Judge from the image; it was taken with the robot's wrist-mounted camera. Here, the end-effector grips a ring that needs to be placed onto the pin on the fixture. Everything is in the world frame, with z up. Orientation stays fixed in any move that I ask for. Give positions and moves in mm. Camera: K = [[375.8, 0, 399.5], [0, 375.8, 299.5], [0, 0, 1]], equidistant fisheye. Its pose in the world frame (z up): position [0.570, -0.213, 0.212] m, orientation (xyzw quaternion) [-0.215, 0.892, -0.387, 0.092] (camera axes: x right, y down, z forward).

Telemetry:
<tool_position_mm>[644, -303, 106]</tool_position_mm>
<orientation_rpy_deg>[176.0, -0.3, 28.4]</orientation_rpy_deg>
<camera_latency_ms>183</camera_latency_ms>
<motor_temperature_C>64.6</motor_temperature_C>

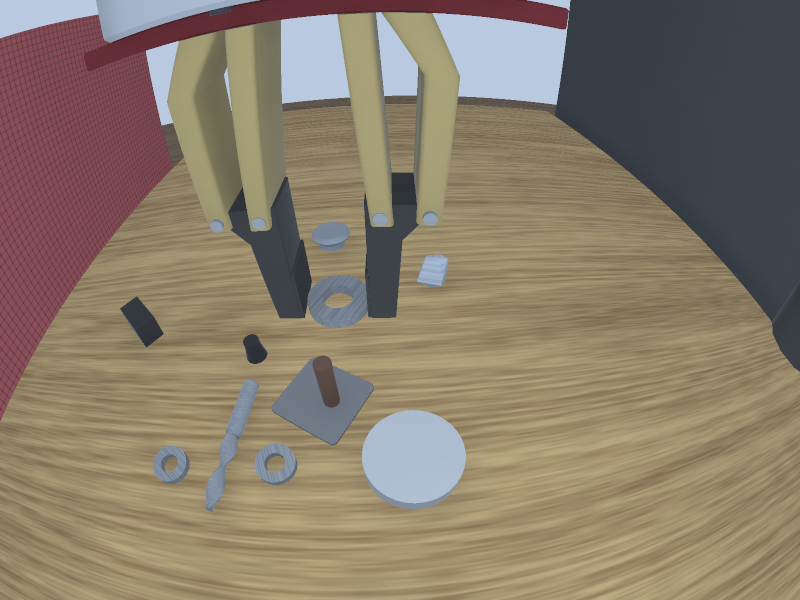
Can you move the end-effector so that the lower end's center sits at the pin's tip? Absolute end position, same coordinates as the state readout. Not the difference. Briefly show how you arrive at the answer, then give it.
Now at [644, -303, 106]
Move by [23, -4, -60]
x: 644 + 23 = 667
y: -303 - 4 = -307
z: 106 - 60 = 46
Answer: [667, -307, 46]
